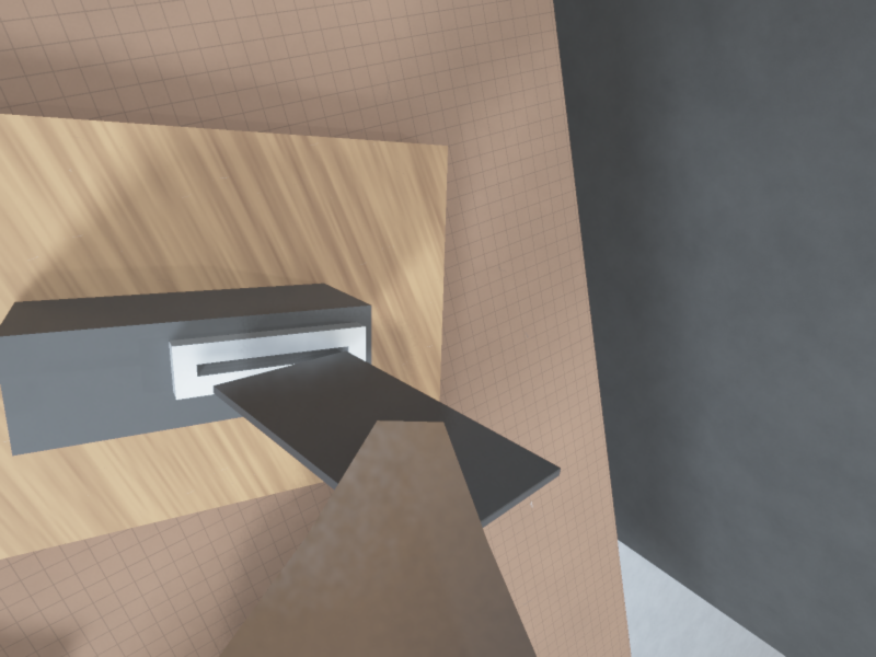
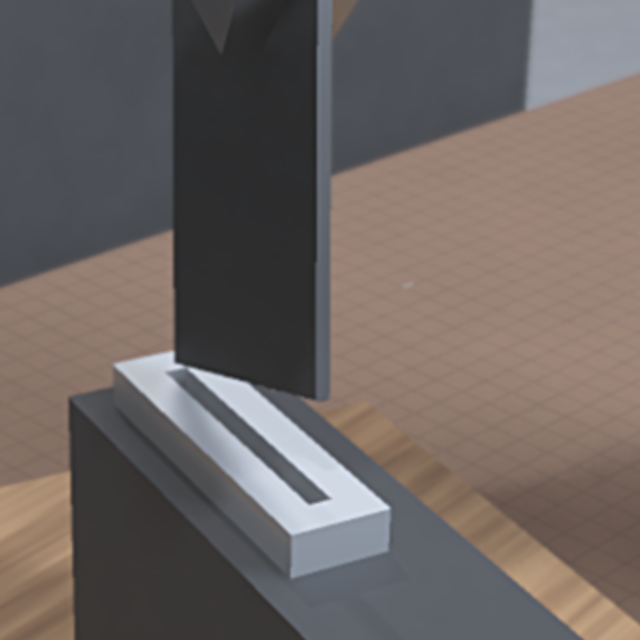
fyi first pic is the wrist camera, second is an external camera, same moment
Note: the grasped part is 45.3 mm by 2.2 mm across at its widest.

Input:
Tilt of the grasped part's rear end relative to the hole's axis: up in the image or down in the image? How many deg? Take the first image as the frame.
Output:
down, 9 degrees

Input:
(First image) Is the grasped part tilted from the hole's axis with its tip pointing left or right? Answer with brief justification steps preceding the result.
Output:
Tip at [285, 369]
50 mm back along its center line: [399, 443]
If it were straight, that would be at [347, 432]
The difference has a component of 57.5 px right
At about 4.02 px/mm, that's 57.5 / 4.02 = 14.3 mm
Its rear end leans asin(14.3 / 50) = 17° that way, so its tip points left
So: left
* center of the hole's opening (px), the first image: [277, 360]
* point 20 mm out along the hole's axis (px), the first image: [296, 379]
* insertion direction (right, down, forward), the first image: [-0.50, -0.22, 0.83]
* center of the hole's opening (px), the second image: [244, 432]
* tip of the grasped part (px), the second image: [247, 381]
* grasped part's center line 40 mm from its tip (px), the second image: [247, 110]
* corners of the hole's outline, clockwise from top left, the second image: [164, 371], [186, 367], [332, 499], [308, 505]
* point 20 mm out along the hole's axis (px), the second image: [245, 311]
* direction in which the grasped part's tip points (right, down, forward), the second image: [-0.01, 0.99, 0.12]
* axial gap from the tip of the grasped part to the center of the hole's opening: 8.4 mm
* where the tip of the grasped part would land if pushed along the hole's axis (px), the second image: [246, 431]
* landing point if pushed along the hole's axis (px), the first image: [277, 361]

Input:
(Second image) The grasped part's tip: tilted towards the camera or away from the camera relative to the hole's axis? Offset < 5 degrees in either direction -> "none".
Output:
towards

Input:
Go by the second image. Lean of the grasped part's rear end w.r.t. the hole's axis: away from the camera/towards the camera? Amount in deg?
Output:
away, 19 degrees
